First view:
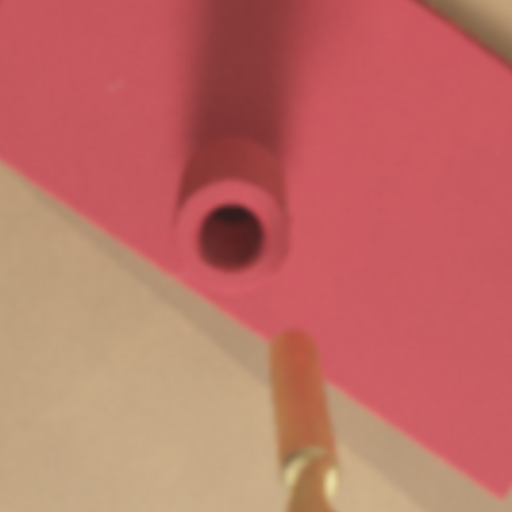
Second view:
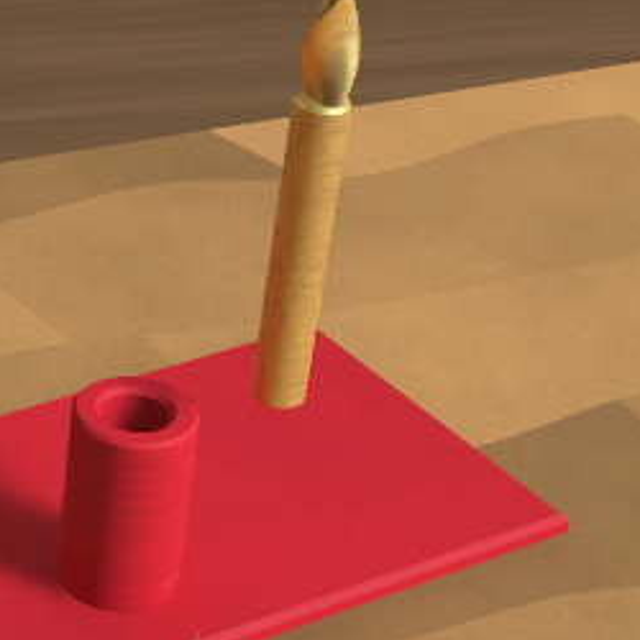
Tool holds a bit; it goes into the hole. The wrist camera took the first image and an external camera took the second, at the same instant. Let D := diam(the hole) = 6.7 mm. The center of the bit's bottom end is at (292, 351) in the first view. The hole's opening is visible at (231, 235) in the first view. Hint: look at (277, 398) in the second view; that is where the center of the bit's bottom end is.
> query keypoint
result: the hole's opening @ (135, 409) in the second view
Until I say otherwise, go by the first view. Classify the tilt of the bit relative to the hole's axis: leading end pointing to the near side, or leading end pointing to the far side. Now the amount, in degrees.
0°
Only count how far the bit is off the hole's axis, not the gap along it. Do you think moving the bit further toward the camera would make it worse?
No
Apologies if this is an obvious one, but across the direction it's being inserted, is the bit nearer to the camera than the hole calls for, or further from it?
further
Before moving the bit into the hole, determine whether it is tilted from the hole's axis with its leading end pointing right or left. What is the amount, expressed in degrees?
Left, 1°
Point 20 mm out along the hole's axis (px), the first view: (229, 295)
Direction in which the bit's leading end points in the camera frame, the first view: [-0.03, -0.21, 0.98]
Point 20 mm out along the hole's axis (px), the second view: (156, 226)
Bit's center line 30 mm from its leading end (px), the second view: (320, 112)
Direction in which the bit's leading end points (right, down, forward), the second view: [-0.02, 0.87, 0.49]
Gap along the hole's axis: 1.4 mm
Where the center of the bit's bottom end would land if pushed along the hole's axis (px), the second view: (275, 410)
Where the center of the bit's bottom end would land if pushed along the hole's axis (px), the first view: (292, 347)
